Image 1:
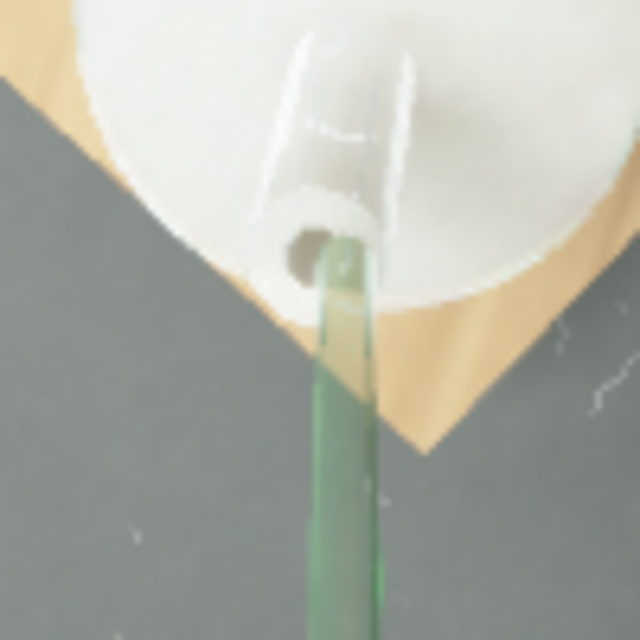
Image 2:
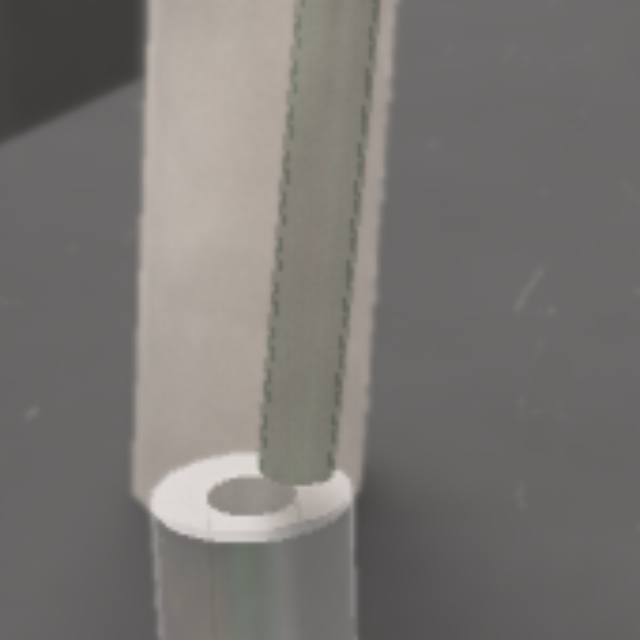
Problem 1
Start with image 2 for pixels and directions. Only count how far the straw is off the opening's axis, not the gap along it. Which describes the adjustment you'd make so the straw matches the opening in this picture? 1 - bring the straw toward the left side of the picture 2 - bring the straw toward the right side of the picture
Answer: 1

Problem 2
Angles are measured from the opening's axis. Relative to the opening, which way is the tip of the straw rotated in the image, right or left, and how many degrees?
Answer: Left, 7 degrees

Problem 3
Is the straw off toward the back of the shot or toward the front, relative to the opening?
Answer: Toward the front
